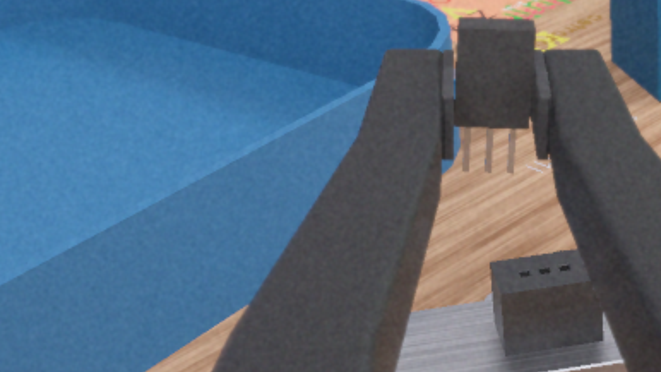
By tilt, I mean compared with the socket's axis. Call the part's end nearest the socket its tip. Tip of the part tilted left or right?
Left
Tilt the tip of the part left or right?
Right
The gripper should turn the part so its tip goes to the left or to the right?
So the tip goes to the right.
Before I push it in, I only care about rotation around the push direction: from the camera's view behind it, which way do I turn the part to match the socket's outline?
Counterclockwise
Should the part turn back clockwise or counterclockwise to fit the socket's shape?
counterclockwise
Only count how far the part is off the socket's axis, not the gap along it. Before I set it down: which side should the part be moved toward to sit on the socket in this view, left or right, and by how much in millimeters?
Right, 8 millimeters
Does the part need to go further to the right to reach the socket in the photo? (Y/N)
Y
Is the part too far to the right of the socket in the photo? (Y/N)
N
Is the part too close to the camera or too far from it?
Too close
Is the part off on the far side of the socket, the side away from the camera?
No
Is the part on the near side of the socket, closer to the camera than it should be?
Yes
